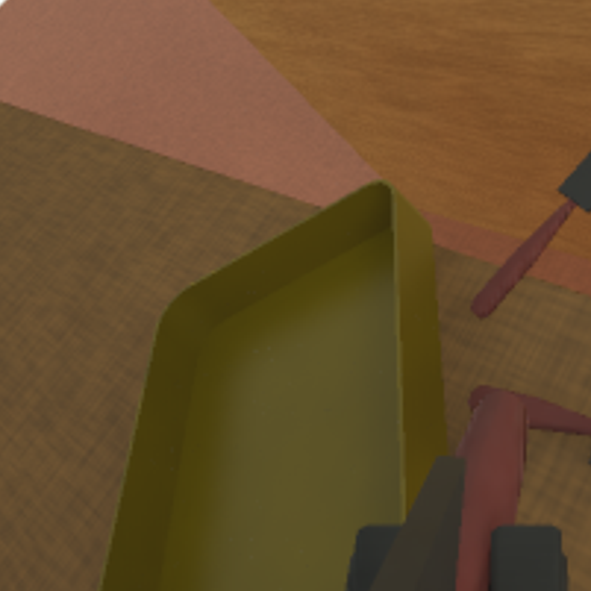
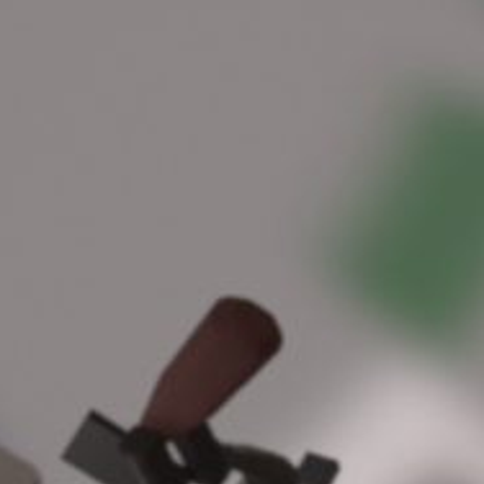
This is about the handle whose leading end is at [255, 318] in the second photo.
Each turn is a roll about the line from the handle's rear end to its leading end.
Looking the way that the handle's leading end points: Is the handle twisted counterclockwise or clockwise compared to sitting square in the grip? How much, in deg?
clockwise, 4 degrees
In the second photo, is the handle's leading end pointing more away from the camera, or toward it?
toward
